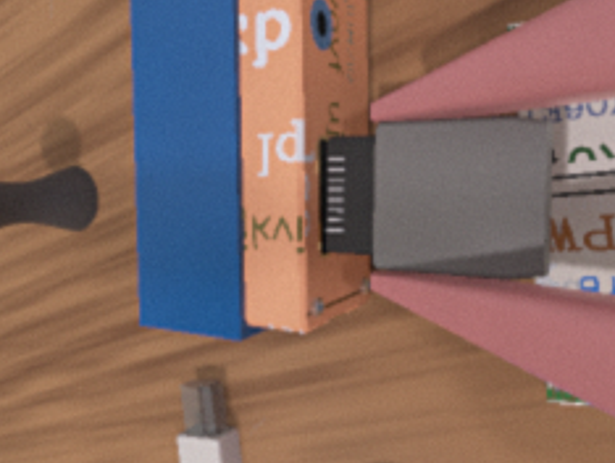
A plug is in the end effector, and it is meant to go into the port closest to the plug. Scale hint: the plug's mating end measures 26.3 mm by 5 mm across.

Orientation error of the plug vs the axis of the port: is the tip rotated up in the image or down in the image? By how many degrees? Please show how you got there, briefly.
Tip at [330, 194]
30 mm back along its center line: [470, 197]
If it were straight, that would be at [470, 195]
The difference has a component of 1.9 px down in the image
At about 4.97 px/mm, that's 1.9 / 4.97 = 0.4 mm
Its rear end leans asin(0.4 / 30) = 1° that way, so its tip points up in the image
Answer: up, 1 degree

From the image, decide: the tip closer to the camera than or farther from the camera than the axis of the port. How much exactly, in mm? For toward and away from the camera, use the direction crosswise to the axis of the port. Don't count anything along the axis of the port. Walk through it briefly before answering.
Tip at [330, 194], port at [324, 196]
Gap along the axis ≈ 2.1 mm
Pushed straight in, it lands at [322, 194]
Its miss has a component of 2.1 px closer to the camera
Scale that way ≈ 1.84 px/mm
Offset = 2.1 / 1.84 = 1.1 mm
Answer: closer, 1.1 mm

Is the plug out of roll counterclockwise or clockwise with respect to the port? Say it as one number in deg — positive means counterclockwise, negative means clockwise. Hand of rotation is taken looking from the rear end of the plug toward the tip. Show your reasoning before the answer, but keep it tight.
Across its tip, its midline runs from [329, 252] to [332, 136]
Matched to the port, that would run from [331, 252] to [330, 136]
So it's rolled about 3° clockwise
Answer: -3
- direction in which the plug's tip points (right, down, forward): [-0.82, -0.02, 0.58]
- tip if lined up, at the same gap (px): [333, 197]
